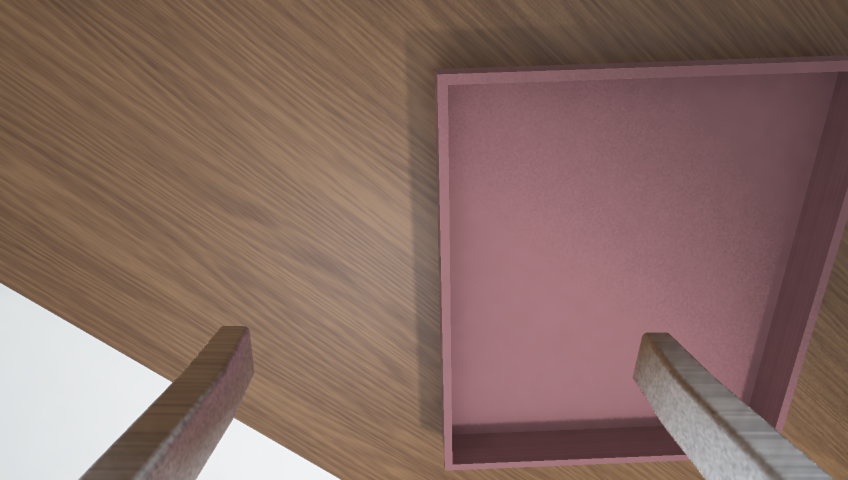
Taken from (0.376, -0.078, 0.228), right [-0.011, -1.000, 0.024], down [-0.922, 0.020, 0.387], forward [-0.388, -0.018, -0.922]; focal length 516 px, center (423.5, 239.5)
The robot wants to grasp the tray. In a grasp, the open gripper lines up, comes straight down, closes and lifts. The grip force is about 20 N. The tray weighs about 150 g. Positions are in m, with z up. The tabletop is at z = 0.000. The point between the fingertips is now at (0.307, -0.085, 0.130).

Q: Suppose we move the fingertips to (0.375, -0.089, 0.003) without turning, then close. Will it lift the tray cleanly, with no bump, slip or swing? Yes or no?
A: No
